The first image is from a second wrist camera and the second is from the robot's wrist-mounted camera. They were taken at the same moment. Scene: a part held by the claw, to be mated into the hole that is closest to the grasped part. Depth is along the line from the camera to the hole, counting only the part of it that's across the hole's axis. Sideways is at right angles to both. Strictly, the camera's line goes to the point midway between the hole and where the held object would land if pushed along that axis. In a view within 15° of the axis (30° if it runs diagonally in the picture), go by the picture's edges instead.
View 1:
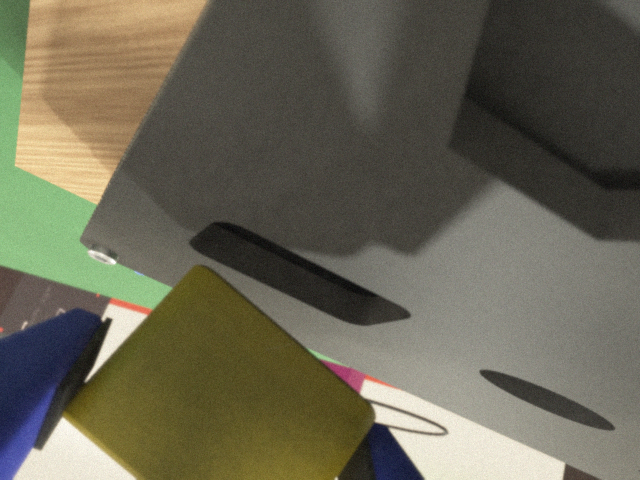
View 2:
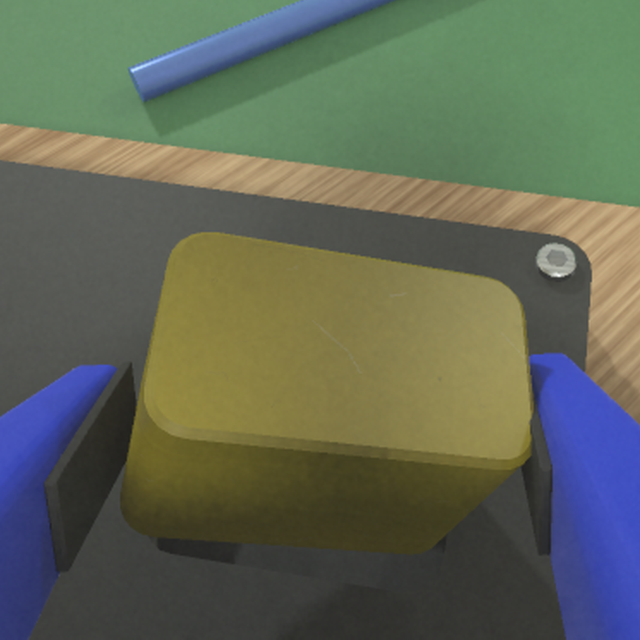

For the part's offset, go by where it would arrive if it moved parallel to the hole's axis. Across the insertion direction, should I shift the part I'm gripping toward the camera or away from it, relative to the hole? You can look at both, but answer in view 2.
I should shift it away from the camera.
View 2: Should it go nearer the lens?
No
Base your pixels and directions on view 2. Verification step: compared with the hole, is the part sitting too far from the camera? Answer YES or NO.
NO
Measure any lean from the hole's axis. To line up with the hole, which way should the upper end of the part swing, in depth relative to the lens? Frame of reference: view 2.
Away from the lens
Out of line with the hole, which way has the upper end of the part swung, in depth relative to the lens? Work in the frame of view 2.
Toward the lens
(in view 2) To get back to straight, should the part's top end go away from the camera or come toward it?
Away
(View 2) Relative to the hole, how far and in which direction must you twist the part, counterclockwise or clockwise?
Twist it 11° clockwise.
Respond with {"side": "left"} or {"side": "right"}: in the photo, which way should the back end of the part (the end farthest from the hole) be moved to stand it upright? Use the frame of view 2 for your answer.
{"side": "left"}
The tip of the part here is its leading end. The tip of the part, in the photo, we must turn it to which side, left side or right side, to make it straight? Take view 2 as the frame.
right
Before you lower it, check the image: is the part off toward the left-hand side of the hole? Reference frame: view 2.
Yes
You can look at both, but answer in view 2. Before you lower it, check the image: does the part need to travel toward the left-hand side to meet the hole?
No
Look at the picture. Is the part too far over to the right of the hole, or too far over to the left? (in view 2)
left
